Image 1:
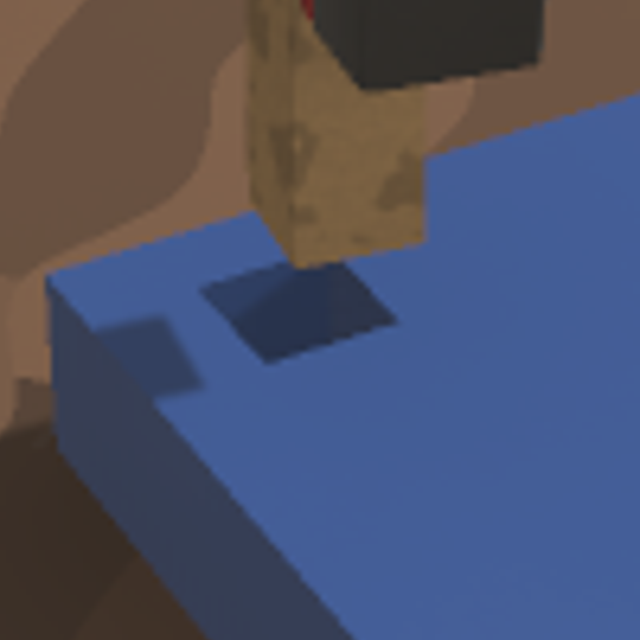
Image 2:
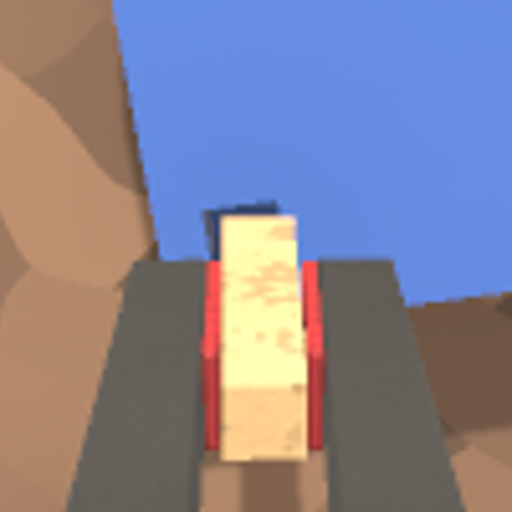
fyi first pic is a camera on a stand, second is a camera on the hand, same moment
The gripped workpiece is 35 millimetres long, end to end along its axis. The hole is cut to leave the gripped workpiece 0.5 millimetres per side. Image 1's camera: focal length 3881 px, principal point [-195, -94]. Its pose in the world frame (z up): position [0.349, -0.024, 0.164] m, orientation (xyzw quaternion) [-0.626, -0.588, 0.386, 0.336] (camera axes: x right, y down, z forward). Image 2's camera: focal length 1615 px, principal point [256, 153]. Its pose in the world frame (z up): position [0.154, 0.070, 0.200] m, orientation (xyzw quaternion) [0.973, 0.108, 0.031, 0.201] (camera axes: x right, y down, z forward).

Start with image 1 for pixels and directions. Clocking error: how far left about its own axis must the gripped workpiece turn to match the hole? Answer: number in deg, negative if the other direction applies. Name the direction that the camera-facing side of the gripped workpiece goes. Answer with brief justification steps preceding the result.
Across its tip, its midline runs from [271, 234] to [399, 208]
Matched to the hole, that would run from [275, 238] to [395, 204]
So it's rolled about 8° left
Final answer: -8

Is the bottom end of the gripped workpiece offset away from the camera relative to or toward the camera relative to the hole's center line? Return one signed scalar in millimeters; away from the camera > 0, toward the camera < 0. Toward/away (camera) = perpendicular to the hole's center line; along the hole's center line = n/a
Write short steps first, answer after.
Image 1: tip at [335, 221], hole at [297, 304]
Image 2: tip at [259, 249], hole at [244, 239]
Let g be the gap along the axis, d the offset away from image 1's camera, and s the offset to the right in image 1
s ≈ 2.2 mm
In image 1 it looks 4.4 mm out along the axis: 0.82 g + 0.57 d = 4.4
In image 2 it looks 1.5 mm across the axis (right is positive): -0.94 d + 0.35 s = 1.5
Solving: g = 5.9 mm, d = -0.8 mm
Final answer: -0.8

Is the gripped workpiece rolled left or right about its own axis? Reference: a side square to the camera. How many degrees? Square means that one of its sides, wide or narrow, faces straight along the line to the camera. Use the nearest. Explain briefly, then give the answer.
Across its tip, its midline runs from [271, 234] to [399, 208]
Square to the camera, that would run from [267, 220] to [403, 221]
So it's rolled about 21° right
Final answer: right, 21°

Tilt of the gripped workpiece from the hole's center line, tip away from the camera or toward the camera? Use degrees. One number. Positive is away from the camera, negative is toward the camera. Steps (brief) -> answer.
Tip at [335, 221]
10 mm back along its center line: [334, 62]
If it were straight, that would be at [331, 63]
The difference has a component of 1.1 px away from the camera
At about 9.82 px/mm, that's 1.1 / 9.82 = 0.1 mm
Its tail end leans asin(0.1 / 10) = 1° that way, so its tip points toward the camera
Final answer: -1

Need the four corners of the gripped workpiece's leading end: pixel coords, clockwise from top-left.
[248, 199], [374, 175], [424, 243], [295, 269]

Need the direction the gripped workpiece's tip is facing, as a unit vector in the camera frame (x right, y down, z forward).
[0.07, 0.88, 0.47]

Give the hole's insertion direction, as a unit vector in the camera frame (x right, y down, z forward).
[0.09, 0.87, 0.48]

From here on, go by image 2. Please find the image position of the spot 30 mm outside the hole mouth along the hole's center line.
[248, 384]

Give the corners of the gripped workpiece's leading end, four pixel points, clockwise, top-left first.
[223, 218], [293, 217], [293, 279], [225, 280]

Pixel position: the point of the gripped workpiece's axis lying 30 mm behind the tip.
[264, 395]

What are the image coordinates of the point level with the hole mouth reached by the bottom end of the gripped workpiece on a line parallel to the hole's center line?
[258, 224]

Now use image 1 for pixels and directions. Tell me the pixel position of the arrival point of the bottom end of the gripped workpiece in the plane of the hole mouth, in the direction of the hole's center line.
[337, 312]

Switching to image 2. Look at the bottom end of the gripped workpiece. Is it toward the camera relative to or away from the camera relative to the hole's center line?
toward

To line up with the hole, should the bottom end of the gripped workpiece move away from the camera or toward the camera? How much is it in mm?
away, 1.8 mm
